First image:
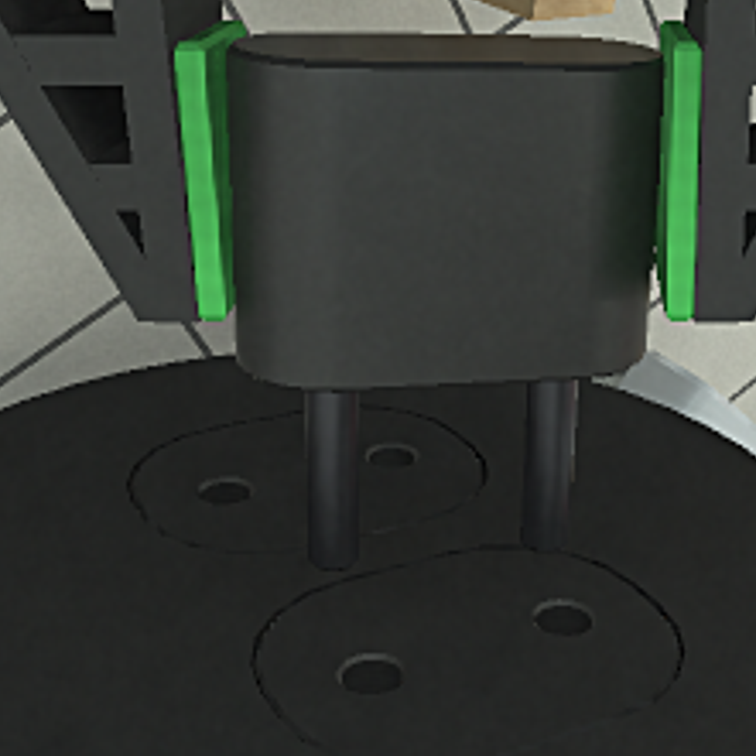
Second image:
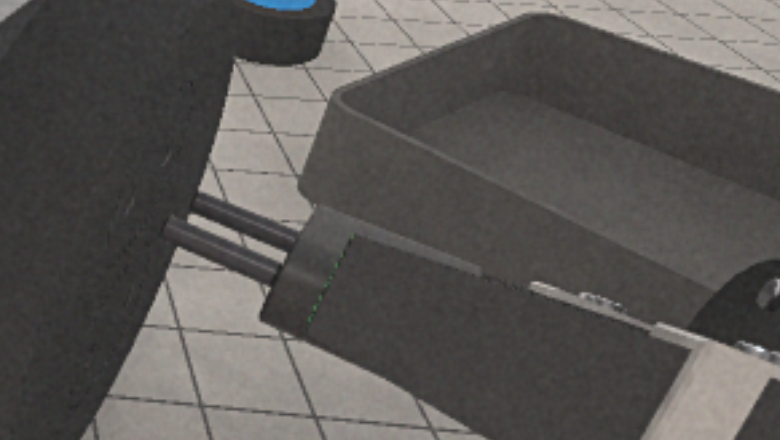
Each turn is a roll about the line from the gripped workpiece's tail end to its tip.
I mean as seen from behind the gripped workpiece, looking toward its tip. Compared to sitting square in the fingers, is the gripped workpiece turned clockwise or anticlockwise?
Anticlockwise
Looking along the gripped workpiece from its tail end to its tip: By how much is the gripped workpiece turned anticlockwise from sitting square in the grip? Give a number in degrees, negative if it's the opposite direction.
16
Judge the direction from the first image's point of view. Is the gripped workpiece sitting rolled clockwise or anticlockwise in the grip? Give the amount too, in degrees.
Anticlockwise, 16°
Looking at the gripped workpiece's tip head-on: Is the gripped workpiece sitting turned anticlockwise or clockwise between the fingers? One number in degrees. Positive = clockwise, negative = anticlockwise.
16
